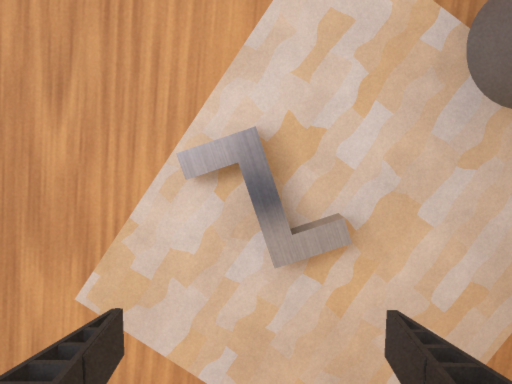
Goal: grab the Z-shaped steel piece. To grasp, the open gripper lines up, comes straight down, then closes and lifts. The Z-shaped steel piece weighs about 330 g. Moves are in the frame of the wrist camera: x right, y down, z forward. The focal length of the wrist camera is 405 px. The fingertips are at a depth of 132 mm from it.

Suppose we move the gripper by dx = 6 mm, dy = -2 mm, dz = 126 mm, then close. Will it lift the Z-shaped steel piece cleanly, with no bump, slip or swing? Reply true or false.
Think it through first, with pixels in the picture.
Open fingertips: (197, 260) and (331, 261)
Their height above the table: 9 mm
Way in: clear.
The fingers overlap it by 8 mm from their tips.
They meet a corner or a slope.
That's too steep for friction to hold.
Answer: false

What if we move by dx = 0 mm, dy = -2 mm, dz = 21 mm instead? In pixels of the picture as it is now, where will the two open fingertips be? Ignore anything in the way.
(141, 306) and (367, 307)

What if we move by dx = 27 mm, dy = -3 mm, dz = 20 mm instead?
(213, 304) and (440, 305)

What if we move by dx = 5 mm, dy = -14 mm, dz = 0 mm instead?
(139, 289) and (400, 291)

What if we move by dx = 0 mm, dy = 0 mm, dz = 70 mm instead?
(169, 283) and (340, 284)

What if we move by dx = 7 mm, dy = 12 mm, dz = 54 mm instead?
(177, 316) and (362, 317)

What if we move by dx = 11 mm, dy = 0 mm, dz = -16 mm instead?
(142, 351) and (440, 353)

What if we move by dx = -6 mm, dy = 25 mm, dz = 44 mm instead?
(143, 353) and (339, 355)
